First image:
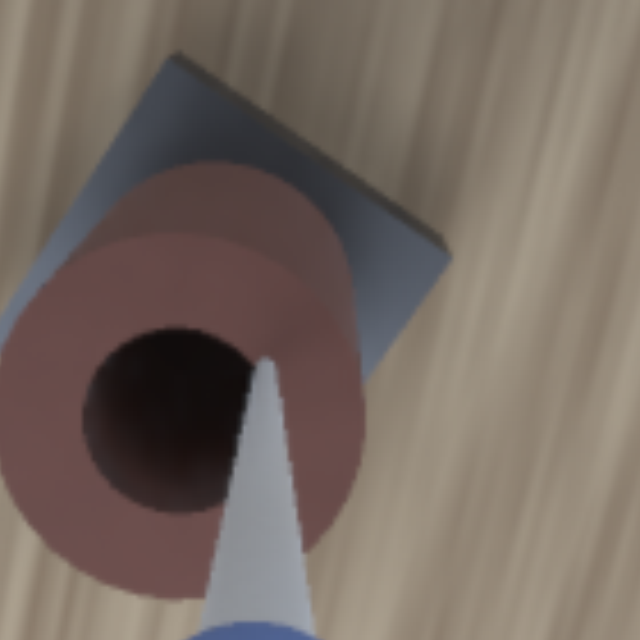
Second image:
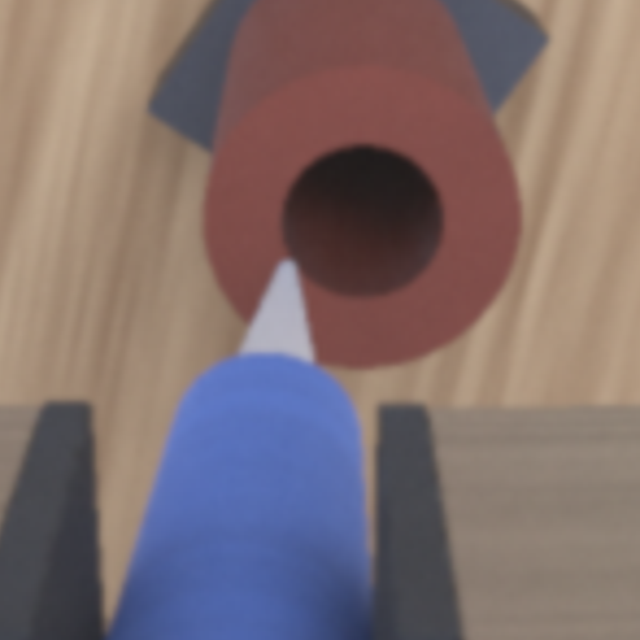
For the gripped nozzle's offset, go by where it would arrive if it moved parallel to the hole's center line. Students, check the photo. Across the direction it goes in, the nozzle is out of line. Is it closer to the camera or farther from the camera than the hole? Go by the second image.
Farther

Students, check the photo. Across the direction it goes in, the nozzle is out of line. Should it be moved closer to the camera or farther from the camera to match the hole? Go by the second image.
Closer

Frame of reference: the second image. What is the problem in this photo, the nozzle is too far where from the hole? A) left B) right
A

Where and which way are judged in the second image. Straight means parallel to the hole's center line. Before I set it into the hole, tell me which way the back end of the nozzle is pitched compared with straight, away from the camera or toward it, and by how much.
Toward the camera by 8.8°

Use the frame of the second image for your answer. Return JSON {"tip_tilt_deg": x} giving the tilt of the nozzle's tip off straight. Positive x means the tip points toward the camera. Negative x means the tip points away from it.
{"tip_tilt_deg": -8.8}

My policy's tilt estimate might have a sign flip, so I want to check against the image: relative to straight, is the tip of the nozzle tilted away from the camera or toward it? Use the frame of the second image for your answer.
The tip is tilted away from the camera.
